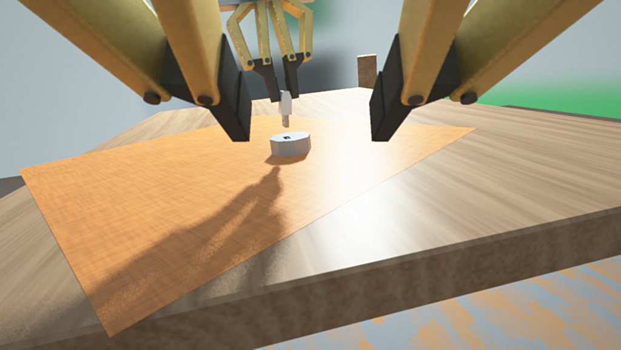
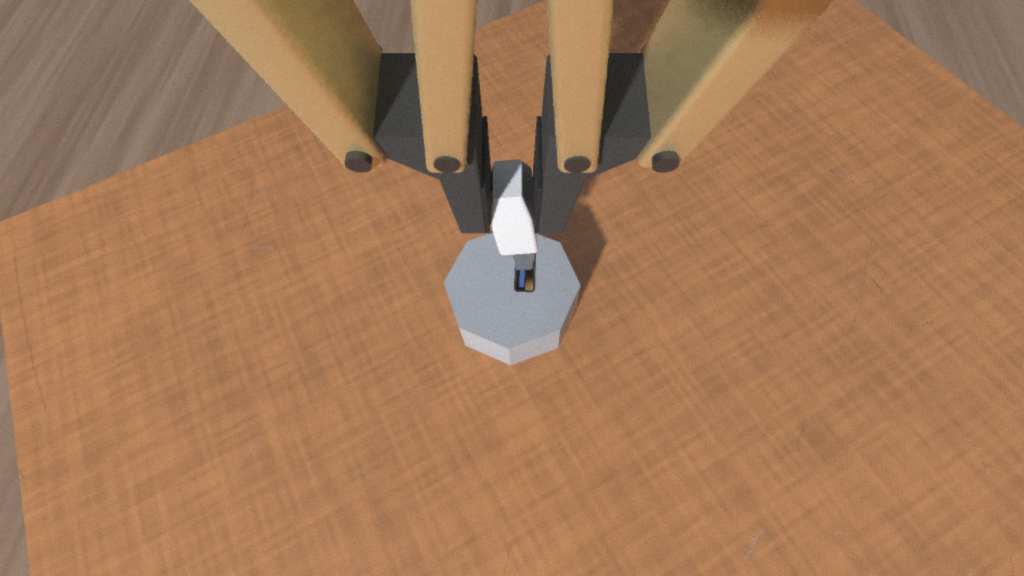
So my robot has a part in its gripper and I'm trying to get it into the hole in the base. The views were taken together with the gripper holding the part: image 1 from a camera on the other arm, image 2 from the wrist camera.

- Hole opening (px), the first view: (286, 137)
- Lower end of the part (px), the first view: (285, 126)
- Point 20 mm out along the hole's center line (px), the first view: (284, 116)
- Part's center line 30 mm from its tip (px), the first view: (284, 94)
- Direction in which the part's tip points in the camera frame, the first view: [0.00, 0.95, 0.31]
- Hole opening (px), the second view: (525, 271)
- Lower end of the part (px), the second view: (524, 251)
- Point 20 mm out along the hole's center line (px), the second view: (523, 236)
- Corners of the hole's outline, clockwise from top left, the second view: (517, 253), (534, 253), (532, 290), (515, 290)
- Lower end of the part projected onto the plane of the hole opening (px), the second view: (525, 269)
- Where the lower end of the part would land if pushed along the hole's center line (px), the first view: (287, 137)

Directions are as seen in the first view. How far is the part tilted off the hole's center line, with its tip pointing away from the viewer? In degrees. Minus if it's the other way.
-1

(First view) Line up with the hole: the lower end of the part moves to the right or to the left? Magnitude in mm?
0 mm

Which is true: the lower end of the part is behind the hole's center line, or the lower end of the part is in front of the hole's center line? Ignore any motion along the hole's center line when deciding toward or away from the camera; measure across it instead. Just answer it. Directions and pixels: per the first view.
In front

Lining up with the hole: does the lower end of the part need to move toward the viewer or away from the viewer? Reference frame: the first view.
Away

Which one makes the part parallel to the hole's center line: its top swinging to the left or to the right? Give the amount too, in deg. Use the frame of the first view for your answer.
Left, 5°

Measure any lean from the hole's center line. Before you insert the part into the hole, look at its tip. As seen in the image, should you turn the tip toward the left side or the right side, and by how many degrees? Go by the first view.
The right side, 5 degrees

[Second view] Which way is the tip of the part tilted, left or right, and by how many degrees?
Right, 6 degrees

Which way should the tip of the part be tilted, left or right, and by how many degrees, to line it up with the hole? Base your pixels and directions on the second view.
Left, 6 degrees

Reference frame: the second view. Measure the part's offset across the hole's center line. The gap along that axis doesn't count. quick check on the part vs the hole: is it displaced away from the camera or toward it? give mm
away from the camera, 1 mm

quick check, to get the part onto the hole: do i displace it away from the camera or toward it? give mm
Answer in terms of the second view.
toward the camera, 1 mm
